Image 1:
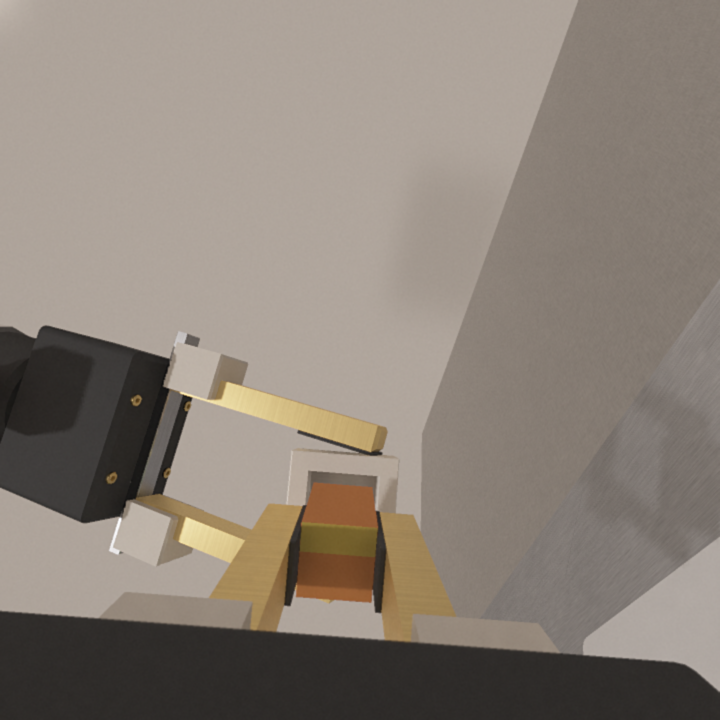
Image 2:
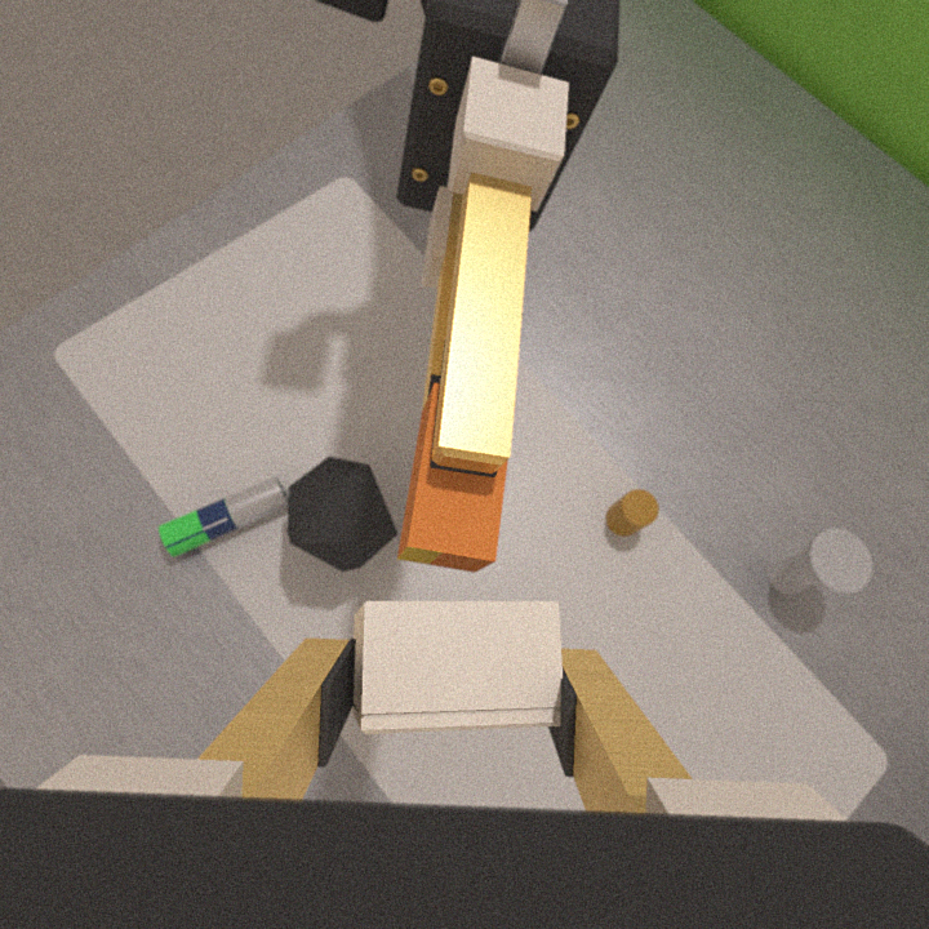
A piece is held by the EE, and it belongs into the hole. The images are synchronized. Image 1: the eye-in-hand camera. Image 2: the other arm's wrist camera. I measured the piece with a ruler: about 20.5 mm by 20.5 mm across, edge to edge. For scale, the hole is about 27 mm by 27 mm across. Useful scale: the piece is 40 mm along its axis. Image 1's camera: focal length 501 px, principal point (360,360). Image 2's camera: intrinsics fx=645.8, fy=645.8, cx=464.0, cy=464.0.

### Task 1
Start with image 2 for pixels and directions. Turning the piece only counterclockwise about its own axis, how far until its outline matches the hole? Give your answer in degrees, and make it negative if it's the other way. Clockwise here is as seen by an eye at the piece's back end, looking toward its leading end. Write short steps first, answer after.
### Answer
Across its leading end, its midline runs from (401,553) to (484,567)
Matched to the hole, that would run from (401,553) to (484,567)
So it's rolled about 0°
So: 0
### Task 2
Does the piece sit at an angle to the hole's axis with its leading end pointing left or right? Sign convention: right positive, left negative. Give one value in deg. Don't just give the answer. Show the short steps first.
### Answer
Leading end at (443,560)
20 mm back along its center line: (455,481)
If it were straight, that would be at (443,480)
The difference has a component of 12.1 px right
At about 4.01 px/mm, that's 12.1 / 4.01 = 3.0 mm
Its back end leans asin(3.0 / 20) = 9° that way, so its leading end points left
So: -9
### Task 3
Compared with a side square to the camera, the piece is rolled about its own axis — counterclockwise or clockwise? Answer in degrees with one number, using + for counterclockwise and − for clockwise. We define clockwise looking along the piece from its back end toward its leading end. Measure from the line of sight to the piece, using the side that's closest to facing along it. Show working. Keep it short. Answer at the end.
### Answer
Across its leading end, its midline runs from (401,553) to (484,567)
Square to the camera, that would run from (401,554) to (486,566)
So it's rolled about 9° counterclockwise
So: +9
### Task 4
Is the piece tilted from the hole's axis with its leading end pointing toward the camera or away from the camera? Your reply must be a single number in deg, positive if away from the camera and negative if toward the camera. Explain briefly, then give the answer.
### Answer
Leading end at (443,560)
20 mm back along its center line: (455,481)
If it were straight, that would be at (443,480)
The difference has a component of 0.6 px away from the camera
At about 1.02 px/mm, that's 0.6 / 1.02 = 0.6 mm
Its back end leans asin(0.6 / 20) = 2° that way, so its leading end points toward the camera
So: -2
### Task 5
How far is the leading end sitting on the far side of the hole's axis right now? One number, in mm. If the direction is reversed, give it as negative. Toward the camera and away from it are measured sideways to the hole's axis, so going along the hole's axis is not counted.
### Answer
-0.2
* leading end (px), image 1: (340,513)
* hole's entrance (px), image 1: (341,510)
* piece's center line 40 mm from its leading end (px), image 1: (336,561)
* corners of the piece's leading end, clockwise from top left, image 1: (313,482), (372,487), (367,545), (308,540)
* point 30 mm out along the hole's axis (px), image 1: (339,525)
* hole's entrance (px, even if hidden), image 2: (446,608)
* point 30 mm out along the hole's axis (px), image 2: (445,484)
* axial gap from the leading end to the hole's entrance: 11.1 mm
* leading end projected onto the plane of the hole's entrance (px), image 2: (444,608)
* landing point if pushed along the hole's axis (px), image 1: (341,508)
